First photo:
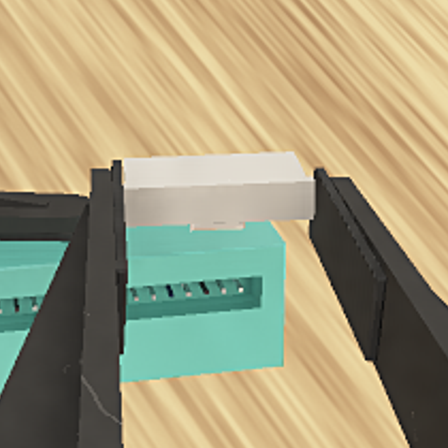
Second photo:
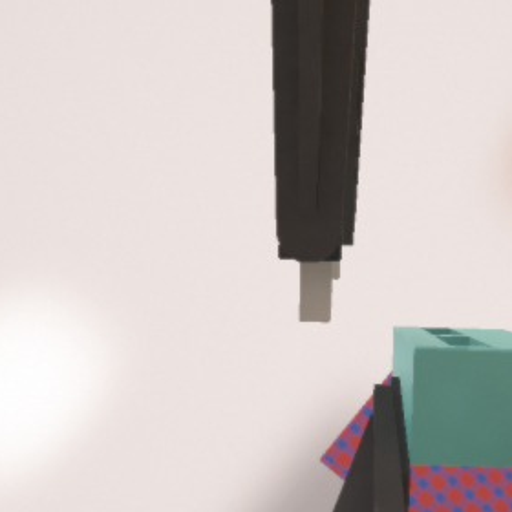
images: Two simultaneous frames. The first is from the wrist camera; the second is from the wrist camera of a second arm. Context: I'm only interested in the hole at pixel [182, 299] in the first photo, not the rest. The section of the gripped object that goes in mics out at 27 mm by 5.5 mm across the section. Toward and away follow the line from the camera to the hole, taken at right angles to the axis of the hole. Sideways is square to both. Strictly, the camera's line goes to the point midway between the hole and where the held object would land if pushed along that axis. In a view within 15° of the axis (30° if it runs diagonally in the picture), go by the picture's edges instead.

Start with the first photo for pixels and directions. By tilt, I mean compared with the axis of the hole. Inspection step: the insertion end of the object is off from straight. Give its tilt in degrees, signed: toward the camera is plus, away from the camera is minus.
-3.5°

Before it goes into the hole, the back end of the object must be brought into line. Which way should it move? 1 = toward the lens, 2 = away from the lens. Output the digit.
2

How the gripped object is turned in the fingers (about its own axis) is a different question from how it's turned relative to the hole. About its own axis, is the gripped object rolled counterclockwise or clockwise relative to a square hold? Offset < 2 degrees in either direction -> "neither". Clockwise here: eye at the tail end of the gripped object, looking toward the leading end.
counterclockwise

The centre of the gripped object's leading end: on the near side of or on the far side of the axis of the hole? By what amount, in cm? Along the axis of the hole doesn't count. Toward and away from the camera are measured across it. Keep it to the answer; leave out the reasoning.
near side, 1.95 cm

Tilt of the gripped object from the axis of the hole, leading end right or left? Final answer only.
right

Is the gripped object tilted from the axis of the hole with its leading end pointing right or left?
right
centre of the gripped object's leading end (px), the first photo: (208, 170)
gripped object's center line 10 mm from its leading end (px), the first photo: (215, 193)
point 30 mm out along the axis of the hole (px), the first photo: (225, 394)
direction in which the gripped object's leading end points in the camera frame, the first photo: [-0.04, -0.27, 0.96]
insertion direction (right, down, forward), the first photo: [-0.17, -0.26, 0.95]
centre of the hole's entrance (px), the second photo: (441, 331)
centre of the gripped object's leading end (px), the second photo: (316, 310)
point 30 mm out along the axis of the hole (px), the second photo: (446, 170)
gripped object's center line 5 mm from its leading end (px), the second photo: (317, 284)
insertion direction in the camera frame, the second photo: [-0.03, 1.00, 0.00]
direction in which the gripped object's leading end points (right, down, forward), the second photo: [-0.03, 0.99, 0.14]
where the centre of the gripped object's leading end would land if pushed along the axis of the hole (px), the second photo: (316, 326)
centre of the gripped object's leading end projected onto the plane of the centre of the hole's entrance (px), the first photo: (204, 164)

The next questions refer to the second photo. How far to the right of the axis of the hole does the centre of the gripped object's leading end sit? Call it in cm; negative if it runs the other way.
-2.37

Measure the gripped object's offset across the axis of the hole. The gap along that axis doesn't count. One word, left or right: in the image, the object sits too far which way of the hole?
left
